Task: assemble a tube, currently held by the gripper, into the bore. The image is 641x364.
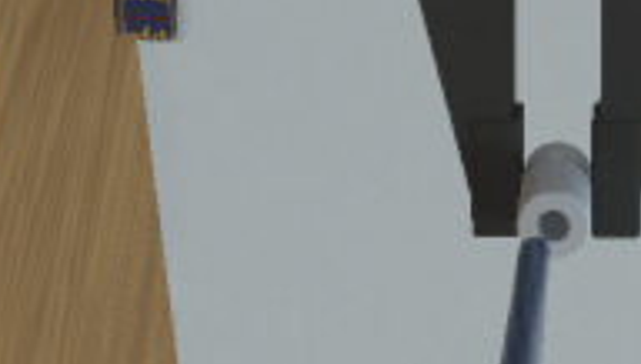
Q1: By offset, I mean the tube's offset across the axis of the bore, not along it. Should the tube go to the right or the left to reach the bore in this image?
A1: The right
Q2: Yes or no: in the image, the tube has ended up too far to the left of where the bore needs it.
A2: Yes
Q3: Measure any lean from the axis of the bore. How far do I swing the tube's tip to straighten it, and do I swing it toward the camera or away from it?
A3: 10°, toward the camera
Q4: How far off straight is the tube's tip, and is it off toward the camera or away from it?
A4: 10°, away from the camera
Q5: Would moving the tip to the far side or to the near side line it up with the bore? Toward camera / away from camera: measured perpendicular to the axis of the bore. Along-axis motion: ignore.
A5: Near side
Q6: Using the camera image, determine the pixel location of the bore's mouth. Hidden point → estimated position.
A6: (553, 226)
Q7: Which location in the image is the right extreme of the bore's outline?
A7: (570, 228)
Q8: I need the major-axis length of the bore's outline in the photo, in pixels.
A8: 34 px
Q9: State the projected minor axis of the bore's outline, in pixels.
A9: 31 px
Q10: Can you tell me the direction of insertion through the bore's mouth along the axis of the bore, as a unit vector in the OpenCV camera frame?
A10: [0.01, -0.45, 0.89]
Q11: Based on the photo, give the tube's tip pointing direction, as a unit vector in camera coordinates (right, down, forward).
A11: [-0.01, -0.29, 0.96]
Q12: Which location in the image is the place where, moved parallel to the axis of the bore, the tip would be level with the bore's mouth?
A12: (536, 237)
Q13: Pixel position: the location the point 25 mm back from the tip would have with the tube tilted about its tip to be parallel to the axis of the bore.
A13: (528, 310)
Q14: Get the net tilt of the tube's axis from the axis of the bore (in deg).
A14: 10°
